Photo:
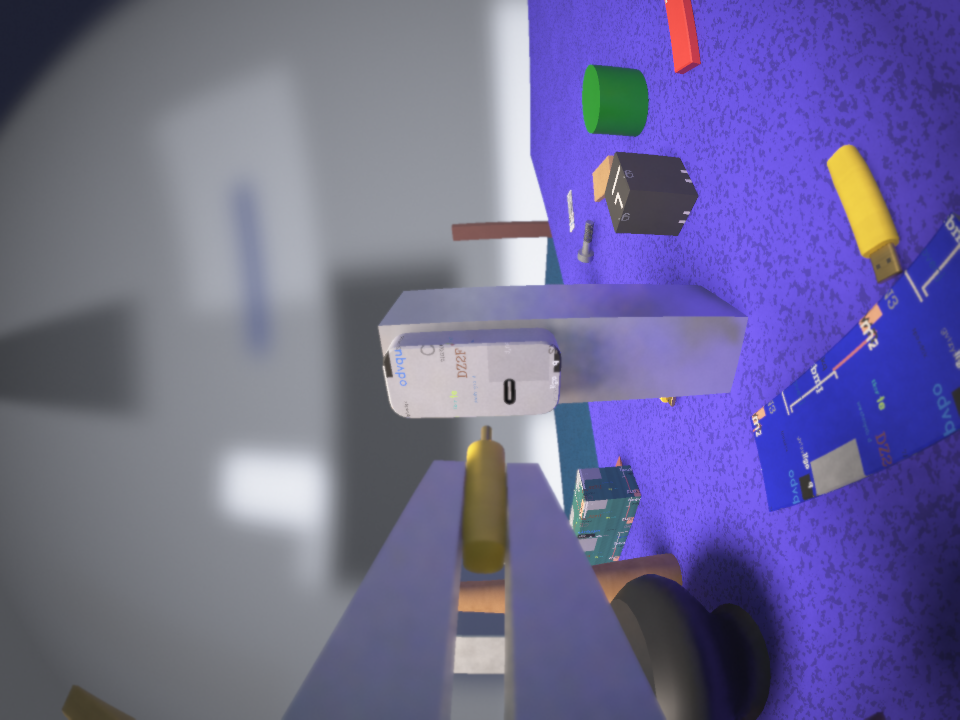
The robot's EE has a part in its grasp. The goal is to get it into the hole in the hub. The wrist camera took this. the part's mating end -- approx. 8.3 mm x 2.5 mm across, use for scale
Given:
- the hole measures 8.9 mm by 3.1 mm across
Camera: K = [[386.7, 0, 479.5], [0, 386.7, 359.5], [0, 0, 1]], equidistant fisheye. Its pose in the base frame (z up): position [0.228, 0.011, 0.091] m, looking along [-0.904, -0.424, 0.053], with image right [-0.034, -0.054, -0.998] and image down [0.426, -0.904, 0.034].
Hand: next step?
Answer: Twist the part 3.8° counterclockwise, as seen from its rear end. Shift the part 6 mm right and 7 mm farther from the camera. Then push it straight in.
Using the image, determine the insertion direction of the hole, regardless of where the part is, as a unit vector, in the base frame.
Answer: [-1.00, 0.03, 0.00]
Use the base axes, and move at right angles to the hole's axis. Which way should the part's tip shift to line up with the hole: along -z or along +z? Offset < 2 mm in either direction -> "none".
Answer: -z
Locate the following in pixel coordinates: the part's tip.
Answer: (486, 439)
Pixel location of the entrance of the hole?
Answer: (509, 391)
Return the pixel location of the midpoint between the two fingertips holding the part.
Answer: (485, 478)
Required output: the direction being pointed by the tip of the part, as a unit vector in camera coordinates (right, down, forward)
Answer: [0.03, -0.45, 0.89]
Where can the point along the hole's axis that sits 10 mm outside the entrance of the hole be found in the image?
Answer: (510, 409)
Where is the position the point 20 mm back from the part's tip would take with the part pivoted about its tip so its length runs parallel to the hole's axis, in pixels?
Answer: (484, 503)
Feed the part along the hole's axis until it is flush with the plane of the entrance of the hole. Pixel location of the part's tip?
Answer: (488, 371)
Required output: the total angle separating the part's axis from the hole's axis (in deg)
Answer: 0.3
